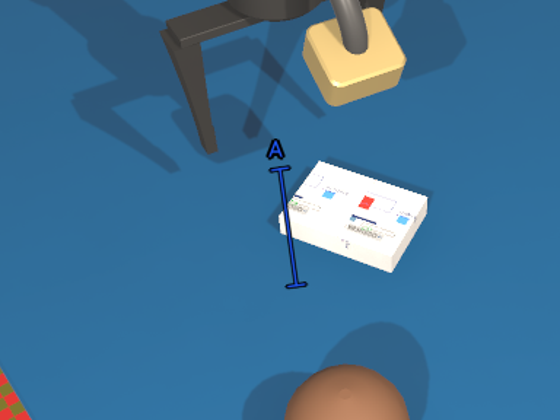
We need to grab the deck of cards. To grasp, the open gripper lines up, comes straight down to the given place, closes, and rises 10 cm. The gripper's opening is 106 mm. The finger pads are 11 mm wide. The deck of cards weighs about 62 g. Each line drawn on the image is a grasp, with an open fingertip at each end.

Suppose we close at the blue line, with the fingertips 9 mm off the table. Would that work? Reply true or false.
false
